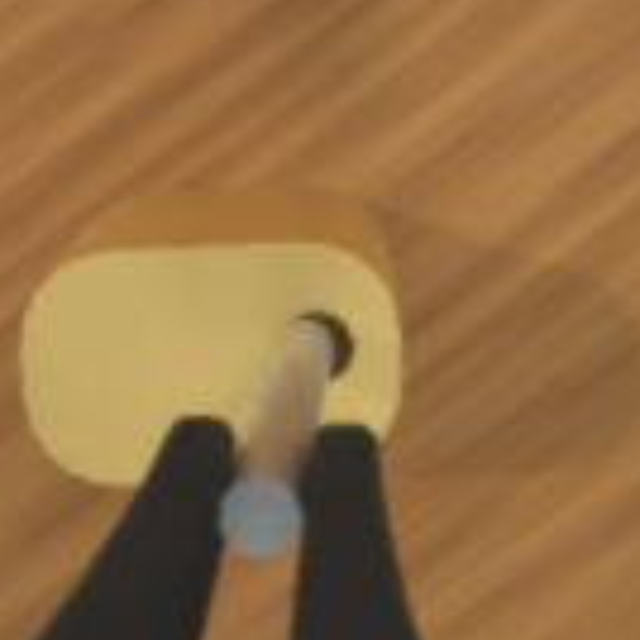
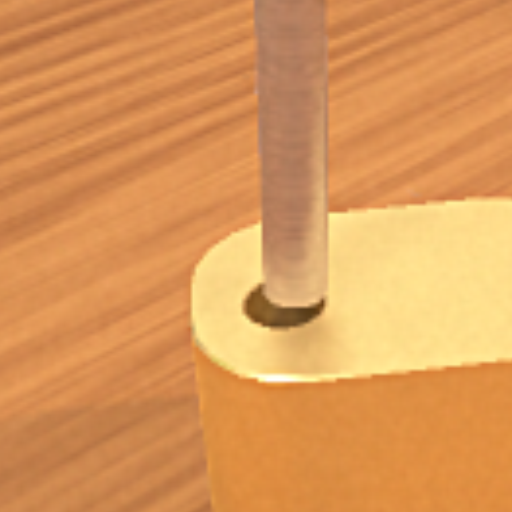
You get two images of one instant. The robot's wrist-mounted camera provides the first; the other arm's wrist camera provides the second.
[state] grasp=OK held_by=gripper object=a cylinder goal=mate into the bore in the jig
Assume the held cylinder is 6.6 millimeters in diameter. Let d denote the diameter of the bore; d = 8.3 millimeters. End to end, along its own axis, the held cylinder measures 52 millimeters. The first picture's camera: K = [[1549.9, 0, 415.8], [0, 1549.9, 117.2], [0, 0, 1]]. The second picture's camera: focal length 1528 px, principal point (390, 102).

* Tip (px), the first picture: (304, 348)
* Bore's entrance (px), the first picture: (316, 348)
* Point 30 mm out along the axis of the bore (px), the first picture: (312, 437)
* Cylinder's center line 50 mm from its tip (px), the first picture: (261, 510)
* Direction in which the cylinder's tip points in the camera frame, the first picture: [0.00, -0.11, 0.99]
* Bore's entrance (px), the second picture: (284, 301)
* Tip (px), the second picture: (295, 287)
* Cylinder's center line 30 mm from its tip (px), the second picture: (291, 23)
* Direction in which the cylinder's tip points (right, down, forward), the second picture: [-0.02, 0.86, 0.51]
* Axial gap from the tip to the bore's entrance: 2.2 mm
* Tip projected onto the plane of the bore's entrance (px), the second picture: (297, 304)
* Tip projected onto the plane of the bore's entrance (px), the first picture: (305, 343)
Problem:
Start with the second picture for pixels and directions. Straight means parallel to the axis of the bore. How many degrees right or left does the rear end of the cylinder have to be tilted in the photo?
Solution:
3° left.
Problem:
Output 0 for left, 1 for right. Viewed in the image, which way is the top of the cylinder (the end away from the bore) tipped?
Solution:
1
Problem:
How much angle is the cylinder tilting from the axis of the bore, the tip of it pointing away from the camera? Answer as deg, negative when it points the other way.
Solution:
+1
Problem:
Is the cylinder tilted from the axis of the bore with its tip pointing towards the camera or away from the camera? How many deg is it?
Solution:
Away, 1°
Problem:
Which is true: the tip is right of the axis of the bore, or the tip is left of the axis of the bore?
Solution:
Right
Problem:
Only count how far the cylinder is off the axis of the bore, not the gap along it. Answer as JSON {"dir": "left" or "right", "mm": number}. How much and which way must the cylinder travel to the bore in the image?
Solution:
{"dir": "left", "mm": 1.3}
